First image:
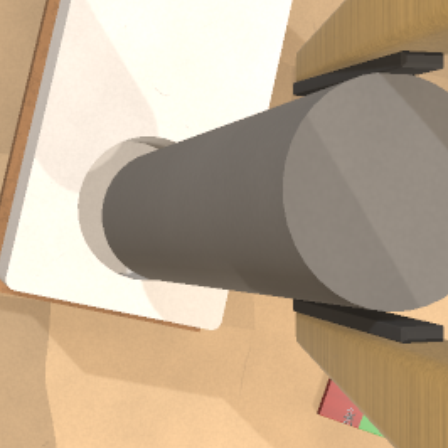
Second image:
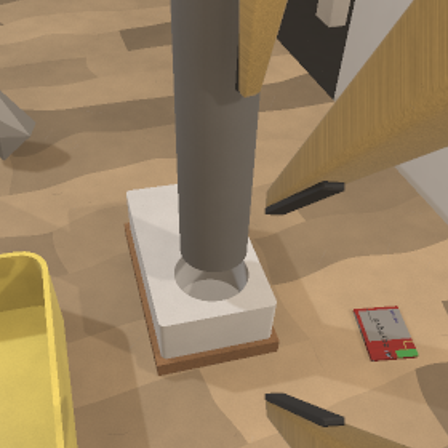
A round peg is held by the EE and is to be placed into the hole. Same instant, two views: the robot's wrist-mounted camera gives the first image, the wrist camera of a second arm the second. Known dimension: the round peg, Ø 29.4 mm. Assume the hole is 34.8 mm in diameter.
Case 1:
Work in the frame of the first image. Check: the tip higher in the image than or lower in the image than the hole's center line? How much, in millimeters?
1.5 mm lower
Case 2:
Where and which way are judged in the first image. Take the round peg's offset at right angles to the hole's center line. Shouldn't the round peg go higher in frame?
Yes
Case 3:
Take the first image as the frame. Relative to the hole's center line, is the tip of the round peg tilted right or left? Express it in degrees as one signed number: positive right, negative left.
-1
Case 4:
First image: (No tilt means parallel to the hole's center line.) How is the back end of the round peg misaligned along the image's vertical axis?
Tilted up
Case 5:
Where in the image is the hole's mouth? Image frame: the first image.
x=149, y=208
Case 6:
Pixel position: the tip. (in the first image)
x=166, y=215
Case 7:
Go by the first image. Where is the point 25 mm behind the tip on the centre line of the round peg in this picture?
x=198, y=212
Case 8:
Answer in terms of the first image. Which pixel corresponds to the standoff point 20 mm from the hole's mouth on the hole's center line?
x=170, y=209
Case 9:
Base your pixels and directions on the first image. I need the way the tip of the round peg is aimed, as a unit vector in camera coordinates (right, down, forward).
[-0.30, 0.05, 0.95]
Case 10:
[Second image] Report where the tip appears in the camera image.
x=213, y=249
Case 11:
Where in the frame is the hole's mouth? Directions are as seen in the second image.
x=211, y=272
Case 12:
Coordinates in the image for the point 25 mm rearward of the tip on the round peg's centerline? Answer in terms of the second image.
x=214, y=202
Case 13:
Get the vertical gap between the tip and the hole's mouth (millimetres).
16.8
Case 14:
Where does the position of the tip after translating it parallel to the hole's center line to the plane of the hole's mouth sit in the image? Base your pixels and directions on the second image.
x=212, y=275
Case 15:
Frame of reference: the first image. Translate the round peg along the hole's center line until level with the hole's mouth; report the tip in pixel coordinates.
x=148, y=214
